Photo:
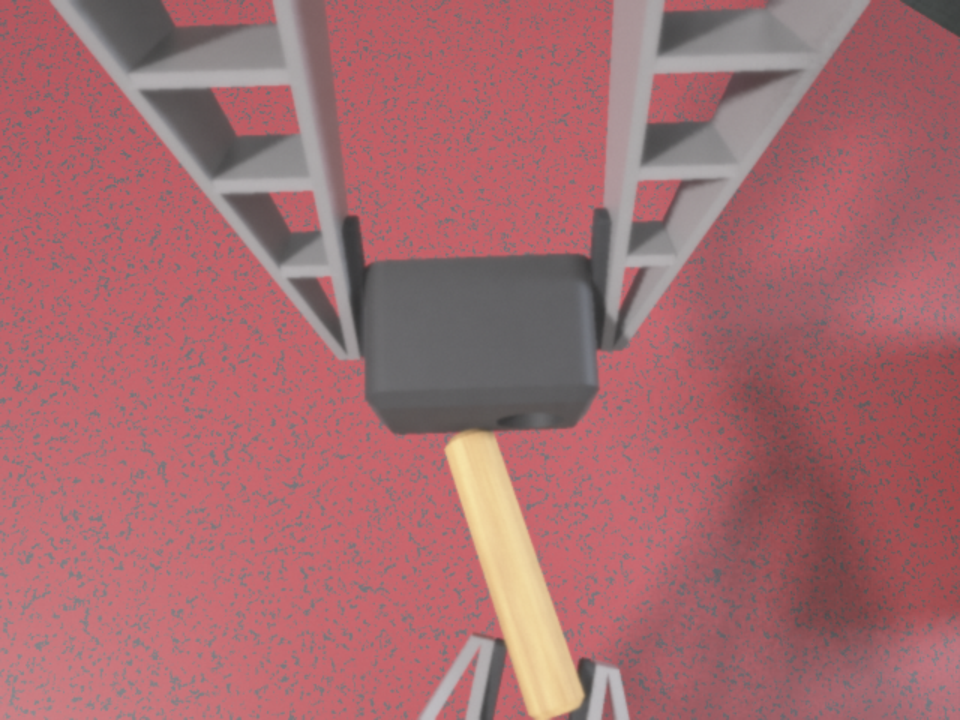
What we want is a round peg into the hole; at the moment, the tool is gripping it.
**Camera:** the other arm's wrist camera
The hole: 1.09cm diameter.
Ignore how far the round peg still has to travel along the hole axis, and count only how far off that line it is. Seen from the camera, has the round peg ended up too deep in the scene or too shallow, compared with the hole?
Too deep
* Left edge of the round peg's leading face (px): (449, 442)
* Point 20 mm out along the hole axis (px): (537, 554)
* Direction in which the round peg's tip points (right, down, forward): [-0.31, -0.88, 0.36]
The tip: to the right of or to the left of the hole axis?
Left
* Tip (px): (467, 436)
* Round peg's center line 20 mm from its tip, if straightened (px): (471, 564)
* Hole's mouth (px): (530, 421)
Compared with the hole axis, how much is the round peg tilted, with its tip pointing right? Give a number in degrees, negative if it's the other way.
-16
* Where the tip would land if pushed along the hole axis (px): (467, 429)
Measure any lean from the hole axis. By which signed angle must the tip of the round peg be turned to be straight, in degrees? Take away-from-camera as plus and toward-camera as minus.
-5°
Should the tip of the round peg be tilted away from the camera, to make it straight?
No
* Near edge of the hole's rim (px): (531, 413)
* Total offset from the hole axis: 11.2 mm
